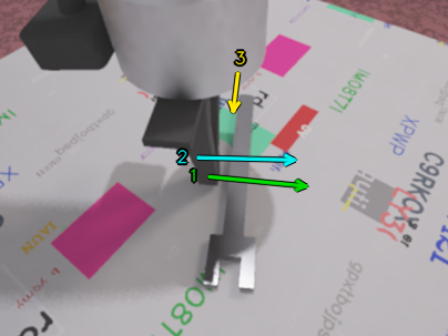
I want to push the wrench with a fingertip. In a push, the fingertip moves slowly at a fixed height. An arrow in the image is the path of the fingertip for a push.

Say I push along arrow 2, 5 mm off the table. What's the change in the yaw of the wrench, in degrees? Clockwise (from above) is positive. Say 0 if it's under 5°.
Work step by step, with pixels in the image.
The push goes from (198, 157) to (294, 160).
In the image, it goes mostly right.
The center of mass is at (238, 182).
The push's line passes above the center of mass.
Pushing right, above the center of mass, turns it clockwise.
Answer: 38
